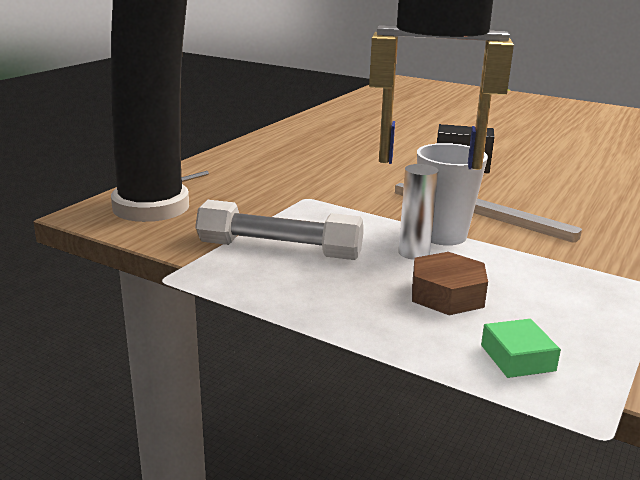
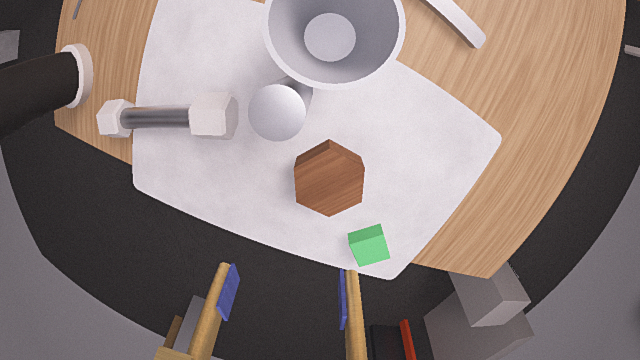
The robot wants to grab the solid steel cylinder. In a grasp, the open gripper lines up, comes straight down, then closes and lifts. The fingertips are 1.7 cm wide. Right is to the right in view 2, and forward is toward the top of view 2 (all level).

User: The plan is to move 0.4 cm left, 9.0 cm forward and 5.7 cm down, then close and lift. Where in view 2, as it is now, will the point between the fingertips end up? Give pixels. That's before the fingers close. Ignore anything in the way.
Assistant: (282, 107)

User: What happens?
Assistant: It's held firmly, and lifts cleanly.
